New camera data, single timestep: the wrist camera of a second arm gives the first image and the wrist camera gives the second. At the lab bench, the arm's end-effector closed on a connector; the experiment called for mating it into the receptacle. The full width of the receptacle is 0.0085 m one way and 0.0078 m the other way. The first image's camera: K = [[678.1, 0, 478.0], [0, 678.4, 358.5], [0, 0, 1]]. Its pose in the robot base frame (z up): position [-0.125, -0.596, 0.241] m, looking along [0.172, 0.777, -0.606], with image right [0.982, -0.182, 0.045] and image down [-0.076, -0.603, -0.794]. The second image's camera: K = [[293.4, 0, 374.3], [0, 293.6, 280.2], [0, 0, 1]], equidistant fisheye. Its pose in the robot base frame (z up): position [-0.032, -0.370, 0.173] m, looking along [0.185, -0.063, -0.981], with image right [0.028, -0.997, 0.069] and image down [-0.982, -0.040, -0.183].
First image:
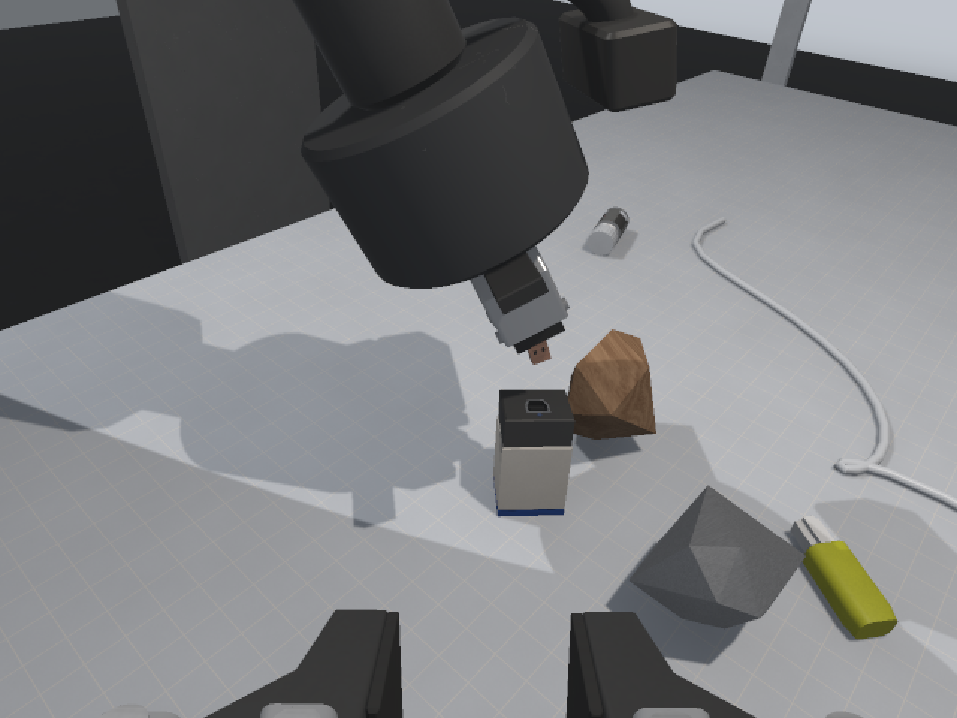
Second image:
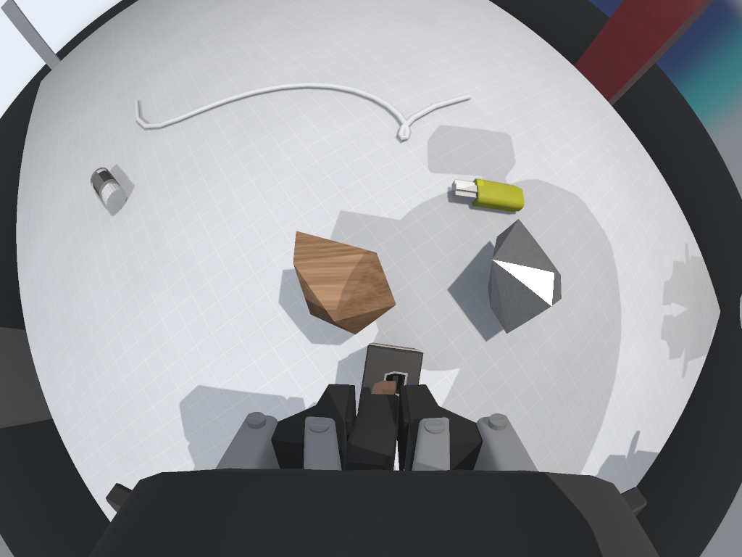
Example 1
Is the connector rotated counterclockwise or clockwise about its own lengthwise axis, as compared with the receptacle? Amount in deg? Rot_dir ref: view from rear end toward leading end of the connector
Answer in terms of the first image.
8° counterclockwise
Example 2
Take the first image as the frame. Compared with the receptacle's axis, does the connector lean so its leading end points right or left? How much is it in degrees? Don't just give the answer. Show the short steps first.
Leading end at [540, 358]
10 mm back along its center line: [534, 338]
If it were straight, that would be at [542, 337]
The difference has a component of 7.9 px left
At about 2.46 px/mm, that's 7.9 / 2.46 = 3.2 mm
Its rear end leans asin(3.2 / 10) = 19° that way, so its leading end points right
Answer: 19° right
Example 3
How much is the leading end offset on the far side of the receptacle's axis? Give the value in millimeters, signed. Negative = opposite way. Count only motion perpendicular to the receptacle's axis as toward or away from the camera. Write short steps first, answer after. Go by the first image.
Leading end at [540, 358], receptacle at [537, 406]
Gap along the axis ≈ 21.3 mm
Pushed straight in, it lands at [536, 401]
Its miss has a component of 5.0 px away from the camera
Scale that way ≈ 1.3 px/mm
Offset = 5.0 / 1.3 = 3.8 mm
Answer: 3.8
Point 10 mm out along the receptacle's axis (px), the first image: [539, 386]
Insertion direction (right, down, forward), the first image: [-0.04, 0.86, 0.51]
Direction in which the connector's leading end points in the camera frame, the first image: [0.29, 0.83, 0.48]
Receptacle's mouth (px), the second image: [394, 383]
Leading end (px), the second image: [385, 390]
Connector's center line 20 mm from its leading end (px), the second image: [378, 422]
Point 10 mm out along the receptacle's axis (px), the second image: [395, 387]
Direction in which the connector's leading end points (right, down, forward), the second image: [0.13, -0.11, 0.99]
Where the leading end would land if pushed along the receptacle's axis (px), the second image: [385, 382]
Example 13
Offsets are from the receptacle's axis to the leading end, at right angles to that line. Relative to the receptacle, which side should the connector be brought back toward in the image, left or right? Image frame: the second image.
Right
